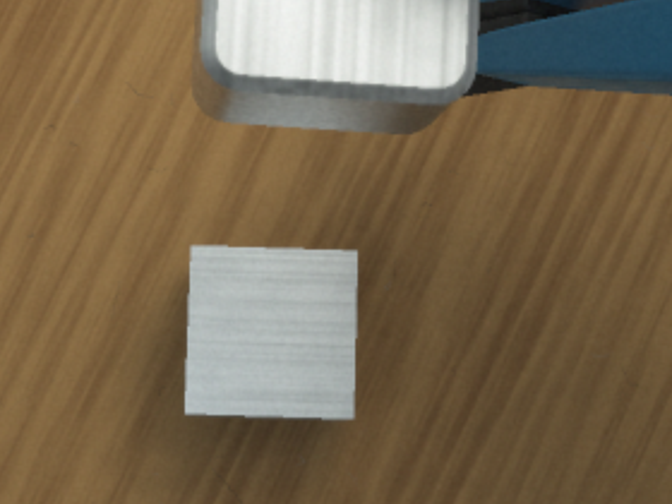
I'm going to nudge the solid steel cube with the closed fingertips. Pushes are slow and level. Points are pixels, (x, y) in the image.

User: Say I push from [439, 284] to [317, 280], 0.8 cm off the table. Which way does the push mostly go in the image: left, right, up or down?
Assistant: left

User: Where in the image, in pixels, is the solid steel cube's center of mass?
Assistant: [270, 336]

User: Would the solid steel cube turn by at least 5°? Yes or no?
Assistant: Yes
